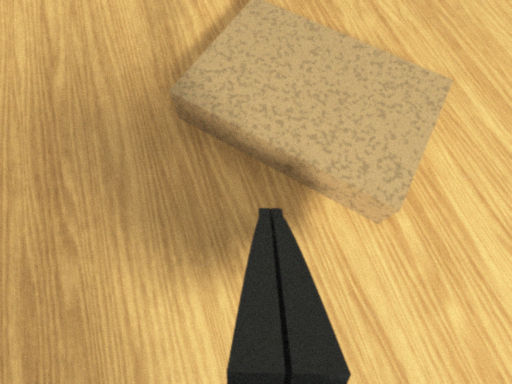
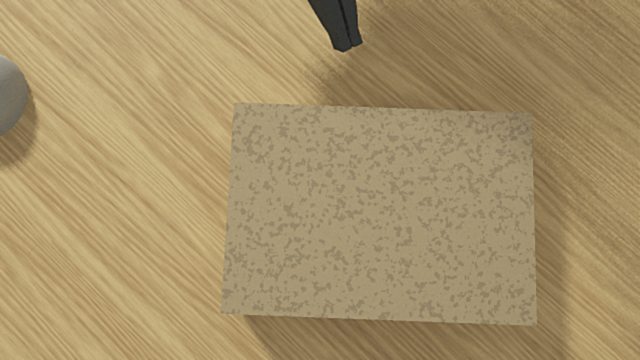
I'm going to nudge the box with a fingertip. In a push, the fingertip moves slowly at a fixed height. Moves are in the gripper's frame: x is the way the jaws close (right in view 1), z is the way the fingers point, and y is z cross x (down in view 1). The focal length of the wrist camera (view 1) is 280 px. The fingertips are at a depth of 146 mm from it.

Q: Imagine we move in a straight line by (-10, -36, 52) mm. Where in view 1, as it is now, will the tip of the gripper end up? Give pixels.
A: (252, 118)

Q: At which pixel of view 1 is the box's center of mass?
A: (310, 100)

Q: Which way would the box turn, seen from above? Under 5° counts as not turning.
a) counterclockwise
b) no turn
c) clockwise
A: c

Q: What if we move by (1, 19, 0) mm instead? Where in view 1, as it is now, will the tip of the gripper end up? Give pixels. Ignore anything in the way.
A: (269, 245)
